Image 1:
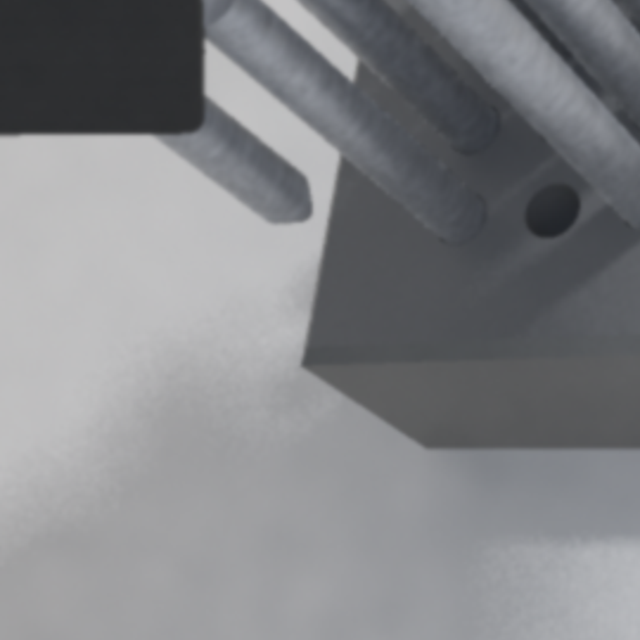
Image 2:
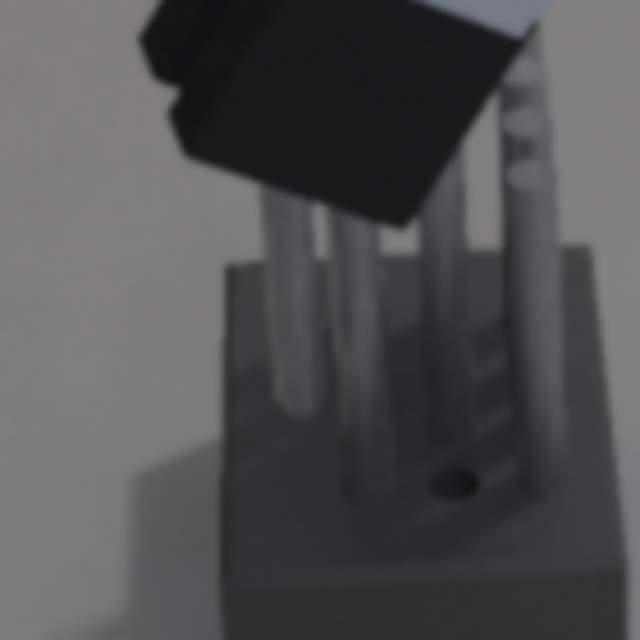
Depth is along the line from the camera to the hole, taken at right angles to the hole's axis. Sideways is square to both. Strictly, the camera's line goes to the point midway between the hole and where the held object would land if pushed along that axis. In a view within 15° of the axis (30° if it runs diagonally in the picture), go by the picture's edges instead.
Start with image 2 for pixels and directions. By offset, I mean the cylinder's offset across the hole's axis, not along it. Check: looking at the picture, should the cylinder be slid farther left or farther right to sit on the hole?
Farther right

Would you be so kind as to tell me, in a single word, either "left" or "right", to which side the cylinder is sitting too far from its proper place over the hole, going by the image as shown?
left

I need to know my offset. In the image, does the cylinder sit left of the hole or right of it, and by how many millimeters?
Left of it, 15.8 mm

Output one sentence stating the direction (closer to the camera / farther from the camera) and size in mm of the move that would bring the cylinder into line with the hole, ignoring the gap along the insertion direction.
Move it 5.8 mm farther from the camera.

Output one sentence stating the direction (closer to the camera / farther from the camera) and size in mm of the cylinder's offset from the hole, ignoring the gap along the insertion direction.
The cylinder is 5.8 mm closer to the camera.
